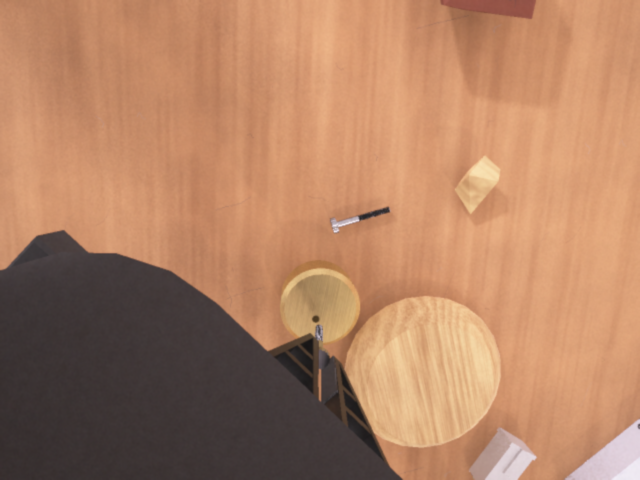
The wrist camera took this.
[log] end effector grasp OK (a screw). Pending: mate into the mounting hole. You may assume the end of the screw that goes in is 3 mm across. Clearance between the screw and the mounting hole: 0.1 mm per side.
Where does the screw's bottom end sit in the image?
[319, 327]
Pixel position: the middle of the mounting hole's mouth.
[315, 319]
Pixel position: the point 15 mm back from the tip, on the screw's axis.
[319, 344]
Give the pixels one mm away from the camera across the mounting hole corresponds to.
2.3
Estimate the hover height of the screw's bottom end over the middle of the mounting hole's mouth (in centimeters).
0.57
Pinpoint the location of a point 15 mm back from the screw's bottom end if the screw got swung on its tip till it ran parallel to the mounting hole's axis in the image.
[321, 343]
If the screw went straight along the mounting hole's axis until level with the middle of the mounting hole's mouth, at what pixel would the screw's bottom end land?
[318, 322]
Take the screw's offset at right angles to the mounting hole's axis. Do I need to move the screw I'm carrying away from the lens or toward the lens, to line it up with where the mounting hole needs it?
I need to move it toward the lens.
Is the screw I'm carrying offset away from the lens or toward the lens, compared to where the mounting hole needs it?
It's offset away from the lens.
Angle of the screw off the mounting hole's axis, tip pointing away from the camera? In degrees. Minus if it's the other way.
0
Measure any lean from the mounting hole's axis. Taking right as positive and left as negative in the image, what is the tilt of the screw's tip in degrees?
4°
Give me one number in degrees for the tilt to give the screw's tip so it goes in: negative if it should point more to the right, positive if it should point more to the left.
+4°
